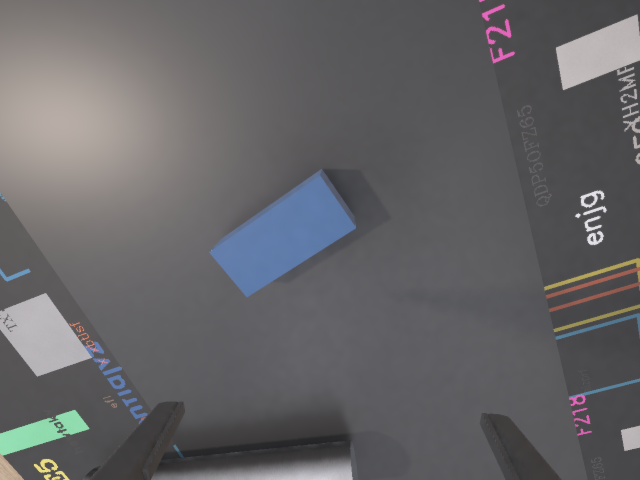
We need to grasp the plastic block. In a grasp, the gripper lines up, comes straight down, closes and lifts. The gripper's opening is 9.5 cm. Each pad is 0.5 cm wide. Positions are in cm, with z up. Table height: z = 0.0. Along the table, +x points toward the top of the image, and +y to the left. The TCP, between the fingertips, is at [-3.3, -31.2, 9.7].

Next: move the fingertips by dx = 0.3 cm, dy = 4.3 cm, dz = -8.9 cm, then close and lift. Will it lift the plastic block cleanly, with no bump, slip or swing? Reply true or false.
false

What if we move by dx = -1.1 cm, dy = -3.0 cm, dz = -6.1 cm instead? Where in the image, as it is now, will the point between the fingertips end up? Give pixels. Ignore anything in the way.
[392, 334]

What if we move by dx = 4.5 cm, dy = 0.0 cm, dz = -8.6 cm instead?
[333, 208]

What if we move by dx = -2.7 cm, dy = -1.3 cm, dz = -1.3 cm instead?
[363, 441]

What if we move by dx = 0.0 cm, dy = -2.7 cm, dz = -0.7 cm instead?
[411, 399]
